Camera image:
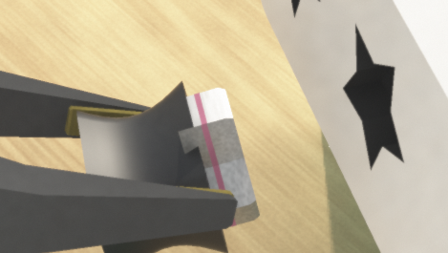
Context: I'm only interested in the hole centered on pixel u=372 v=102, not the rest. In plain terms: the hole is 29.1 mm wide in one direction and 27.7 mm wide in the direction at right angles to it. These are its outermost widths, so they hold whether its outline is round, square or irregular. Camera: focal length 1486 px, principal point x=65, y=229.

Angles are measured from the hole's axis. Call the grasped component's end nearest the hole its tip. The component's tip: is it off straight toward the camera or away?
Toward, by 15.1°.
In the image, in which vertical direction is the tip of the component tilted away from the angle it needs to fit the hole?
Up
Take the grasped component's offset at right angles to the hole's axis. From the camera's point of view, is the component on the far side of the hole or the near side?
The far side
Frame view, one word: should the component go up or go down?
up
